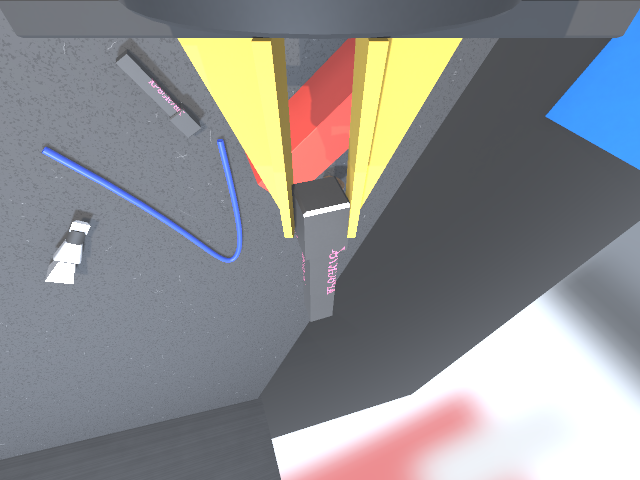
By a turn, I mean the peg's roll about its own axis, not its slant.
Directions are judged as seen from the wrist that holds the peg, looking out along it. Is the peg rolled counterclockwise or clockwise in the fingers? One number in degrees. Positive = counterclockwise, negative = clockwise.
18.3

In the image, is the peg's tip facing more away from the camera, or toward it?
Away
